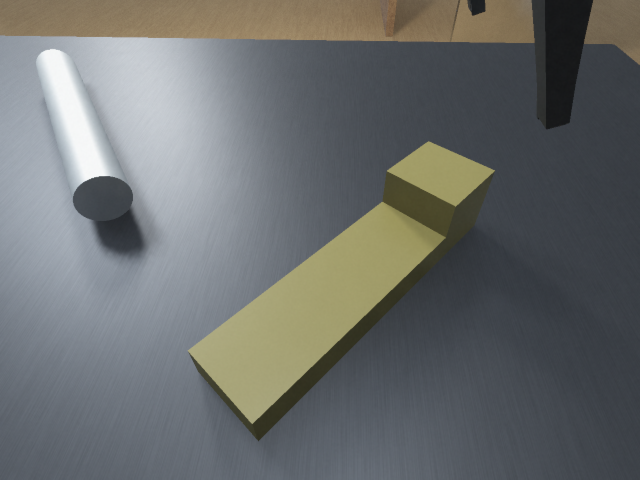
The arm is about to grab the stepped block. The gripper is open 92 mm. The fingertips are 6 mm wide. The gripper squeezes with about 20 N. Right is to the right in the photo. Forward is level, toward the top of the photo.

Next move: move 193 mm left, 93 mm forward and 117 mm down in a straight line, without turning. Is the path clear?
No.
